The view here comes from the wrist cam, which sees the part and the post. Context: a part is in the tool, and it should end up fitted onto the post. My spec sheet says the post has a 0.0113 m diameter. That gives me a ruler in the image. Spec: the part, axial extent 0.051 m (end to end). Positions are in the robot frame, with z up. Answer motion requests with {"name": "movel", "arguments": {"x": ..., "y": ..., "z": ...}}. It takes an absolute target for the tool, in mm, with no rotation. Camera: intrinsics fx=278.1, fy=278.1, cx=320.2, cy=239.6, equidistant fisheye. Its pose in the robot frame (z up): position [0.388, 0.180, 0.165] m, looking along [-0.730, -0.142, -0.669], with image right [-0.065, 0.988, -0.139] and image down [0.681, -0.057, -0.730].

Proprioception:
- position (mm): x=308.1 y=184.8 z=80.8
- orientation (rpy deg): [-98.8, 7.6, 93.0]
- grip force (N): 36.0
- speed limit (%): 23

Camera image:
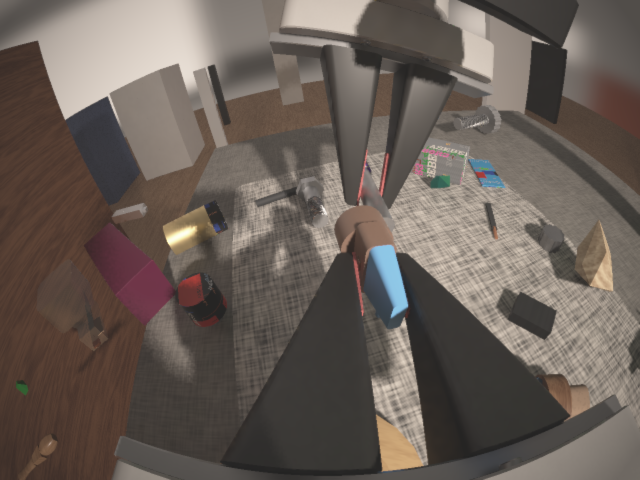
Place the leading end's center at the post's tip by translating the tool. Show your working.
Now at x=308.1 y=184.8 z=80.8
Move by x=-3.9 y=11.9 z=-4.7
x: 308.1 - 3.9 = 304.2
y: 184.8 + 11.9 = 196.7
z: 80.8 - 4.7 = 76.1
Answer: {"name": "movel", "arguments": {"x": 304.2, "y": 196.7, "z": 76.1}}
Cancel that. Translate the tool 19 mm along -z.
{"name": "movel", "arguments": {"x": 308.1, "y": 184.8, "z": 61.8}}
